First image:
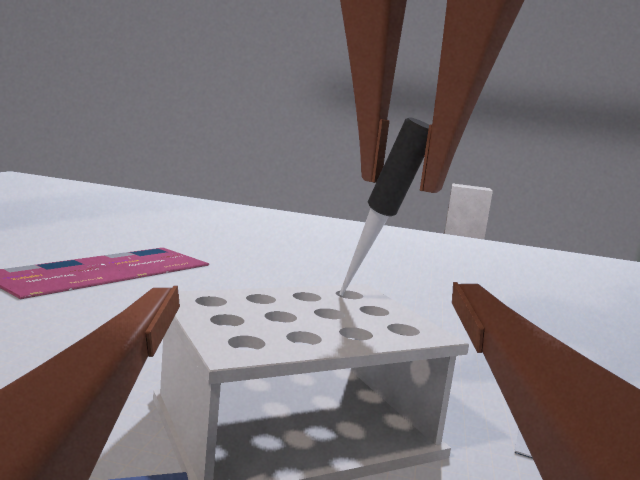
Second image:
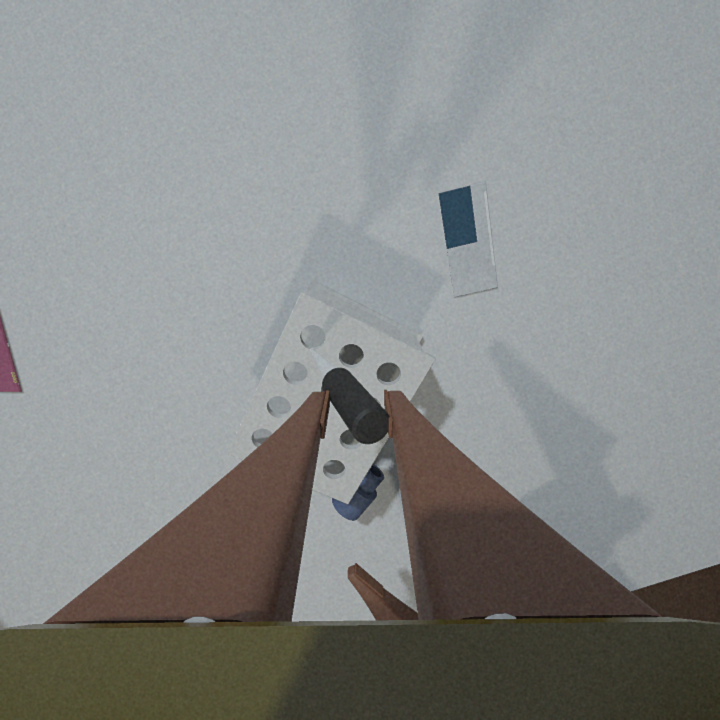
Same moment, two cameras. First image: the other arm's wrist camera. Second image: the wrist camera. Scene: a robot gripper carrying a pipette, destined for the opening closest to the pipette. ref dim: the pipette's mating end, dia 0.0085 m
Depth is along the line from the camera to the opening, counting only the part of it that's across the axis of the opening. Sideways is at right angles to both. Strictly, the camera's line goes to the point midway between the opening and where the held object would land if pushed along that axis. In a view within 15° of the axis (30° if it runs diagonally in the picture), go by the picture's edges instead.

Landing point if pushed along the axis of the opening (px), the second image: [312, 349]
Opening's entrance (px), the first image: [349, 294]
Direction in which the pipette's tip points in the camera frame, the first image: [-0.36, 0.84, 0.40]

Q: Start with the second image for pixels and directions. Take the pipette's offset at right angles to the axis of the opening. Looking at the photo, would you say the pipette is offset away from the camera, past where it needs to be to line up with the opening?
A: Yes
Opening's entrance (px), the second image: [312, 337]
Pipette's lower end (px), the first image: [341, 294]
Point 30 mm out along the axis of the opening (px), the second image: [304, 356]
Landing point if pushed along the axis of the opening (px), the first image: [340, 296]
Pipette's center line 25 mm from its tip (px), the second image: [325, 366]
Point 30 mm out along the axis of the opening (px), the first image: [357, 229]
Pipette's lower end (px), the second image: [311, 349]
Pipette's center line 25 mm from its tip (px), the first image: [363, 246]
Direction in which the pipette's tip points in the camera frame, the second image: [-0.34, -0.32, 0.88]
